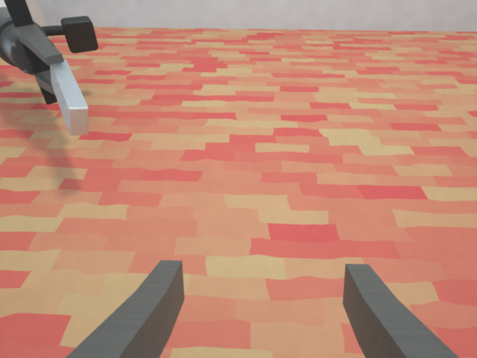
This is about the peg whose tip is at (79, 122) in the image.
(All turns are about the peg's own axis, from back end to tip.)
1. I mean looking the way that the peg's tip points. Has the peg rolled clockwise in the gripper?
No

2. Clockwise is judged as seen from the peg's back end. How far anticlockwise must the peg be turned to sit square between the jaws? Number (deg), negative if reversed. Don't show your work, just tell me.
-14.2
